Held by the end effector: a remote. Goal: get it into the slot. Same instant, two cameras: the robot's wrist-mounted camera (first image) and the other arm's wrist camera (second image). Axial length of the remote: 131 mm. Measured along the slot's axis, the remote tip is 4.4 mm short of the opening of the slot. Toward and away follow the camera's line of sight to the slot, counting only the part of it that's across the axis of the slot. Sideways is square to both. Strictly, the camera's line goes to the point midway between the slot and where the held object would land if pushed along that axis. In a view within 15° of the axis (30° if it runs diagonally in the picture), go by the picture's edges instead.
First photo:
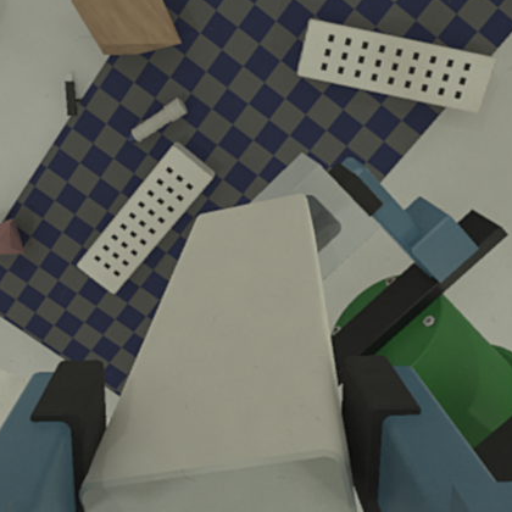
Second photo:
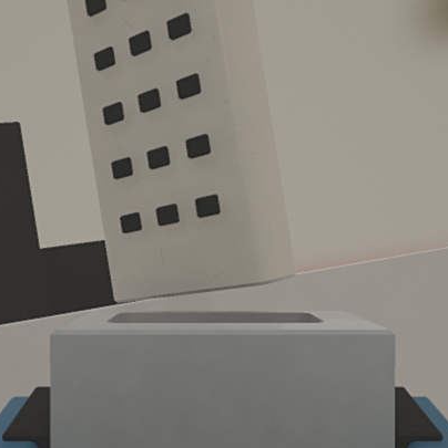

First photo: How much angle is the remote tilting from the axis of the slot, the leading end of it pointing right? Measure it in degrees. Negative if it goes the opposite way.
9
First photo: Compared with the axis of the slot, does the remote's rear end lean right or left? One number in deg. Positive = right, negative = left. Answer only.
-9
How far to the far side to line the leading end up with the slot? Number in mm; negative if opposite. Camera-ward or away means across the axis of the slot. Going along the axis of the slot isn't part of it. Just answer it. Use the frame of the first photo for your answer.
12.7
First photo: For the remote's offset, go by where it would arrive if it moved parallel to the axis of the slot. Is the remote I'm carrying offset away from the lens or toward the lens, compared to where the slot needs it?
It's offset toward the lens.
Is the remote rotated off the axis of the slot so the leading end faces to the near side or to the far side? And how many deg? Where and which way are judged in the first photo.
Near side, 3°
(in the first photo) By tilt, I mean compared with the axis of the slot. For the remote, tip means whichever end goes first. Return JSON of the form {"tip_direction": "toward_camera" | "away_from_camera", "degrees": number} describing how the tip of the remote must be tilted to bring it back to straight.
{"tip_direction": "away_from_camera", "degrees": 3}
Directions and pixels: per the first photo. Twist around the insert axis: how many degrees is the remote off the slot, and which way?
31°, clockwise
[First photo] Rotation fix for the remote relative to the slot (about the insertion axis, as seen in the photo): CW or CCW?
CCW
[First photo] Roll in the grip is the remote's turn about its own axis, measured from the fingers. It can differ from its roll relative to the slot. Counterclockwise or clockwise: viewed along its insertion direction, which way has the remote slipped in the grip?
It has slipped counterclockwise in the grip.
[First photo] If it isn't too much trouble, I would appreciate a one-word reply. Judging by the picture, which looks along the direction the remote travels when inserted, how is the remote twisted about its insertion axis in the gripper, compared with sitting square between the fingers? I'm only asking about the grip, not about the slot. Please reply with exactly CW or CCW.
CCW
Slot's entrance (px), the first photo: [286, 248]
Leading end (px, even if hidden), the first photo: [255, 227]
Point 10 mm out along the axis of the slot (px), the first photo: [290, 255]
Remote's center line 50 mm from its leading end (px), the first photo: [247, 287]
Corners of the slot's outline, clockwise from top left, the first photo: [229, 268], [309, 191], [345, 227], [265, 303]
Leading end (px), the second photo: [203, 290]
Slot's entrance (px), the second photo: [214, 317]
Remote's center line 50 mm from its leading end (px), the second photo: [168, 67]
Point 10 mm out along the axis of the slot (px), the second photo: [214, 266]
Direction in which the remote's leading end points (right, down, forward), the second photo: [0.16, 0.99, 0.01]
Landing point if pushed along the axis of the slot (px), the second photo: [203, 309]
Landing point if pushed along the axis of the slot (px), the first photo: [254, 224]
